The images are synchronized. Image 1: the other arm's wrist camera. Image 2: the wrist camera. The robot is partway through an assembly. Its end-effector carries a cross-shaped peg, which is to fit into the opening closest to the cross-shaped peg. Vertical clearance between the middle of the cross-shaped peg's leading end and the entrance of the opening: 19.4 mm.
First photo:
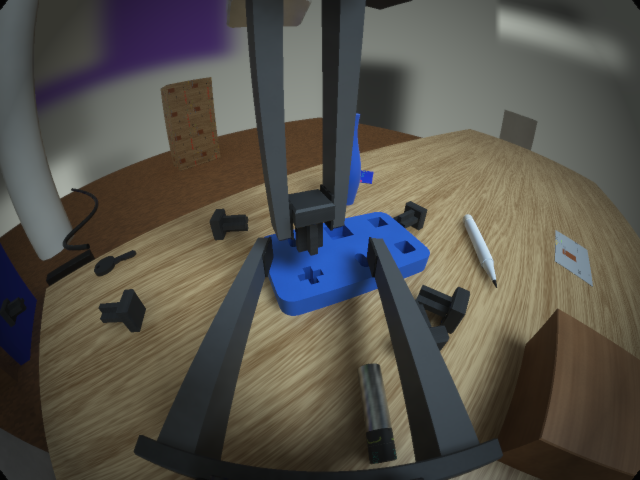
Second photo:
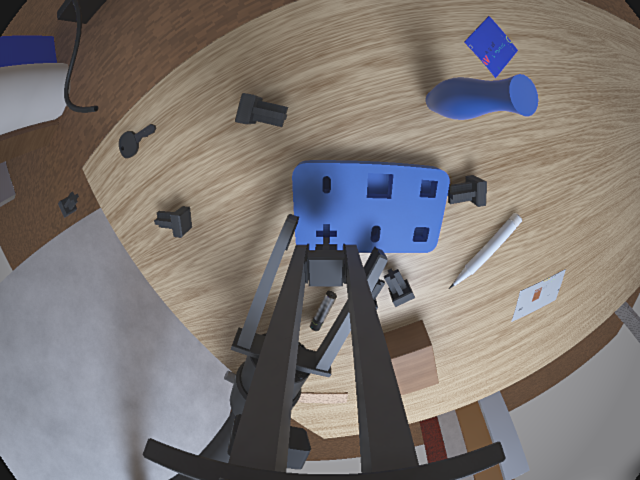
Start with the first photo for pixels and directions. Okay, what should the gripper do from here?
It's lined up and straight, so guide it straight in.
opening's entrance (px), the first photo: (310, 275)
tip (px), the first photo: (309, 247)
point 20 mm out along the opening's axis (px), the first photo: (309, 246)
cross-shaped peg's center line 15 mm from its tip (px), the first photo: (308, 222)
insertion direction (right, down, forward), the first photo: [0.00, 0.81, 0.59]
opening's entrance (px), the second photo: (326, 233)
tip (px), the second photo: (326, 246)
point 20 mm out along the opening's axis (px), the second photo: (326, 248)
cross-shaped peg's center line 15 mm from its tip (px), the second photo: (326, 260)
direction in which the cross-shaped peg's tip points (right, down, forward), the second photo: [0.01, -0.48, 0.87]
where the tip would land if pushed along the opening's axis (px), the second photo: (326, 233)
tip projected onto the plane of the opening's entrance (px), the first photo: (310, 274)
